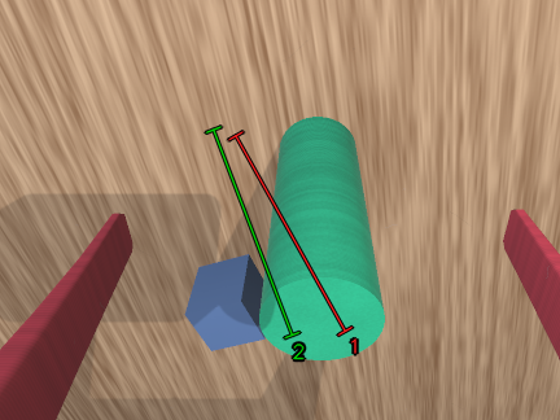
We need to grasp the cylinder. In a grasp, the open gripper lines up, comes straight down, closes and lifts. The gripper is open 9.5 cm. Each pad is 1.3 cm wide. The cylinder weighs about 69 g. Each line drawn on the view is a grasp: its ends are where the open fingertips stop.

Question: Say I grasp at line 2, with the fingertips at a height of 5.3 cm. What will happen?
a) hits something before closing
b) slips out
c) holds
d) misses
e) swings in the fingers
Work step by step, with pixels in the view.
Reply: Open fingertips: (213, 129) and (292, 335)
Way in: clear.
The fingers overlap it by 3.2 cm from their tips.
They meet a corner or a slope.
That's too steep for friction to hold.
Answer: b
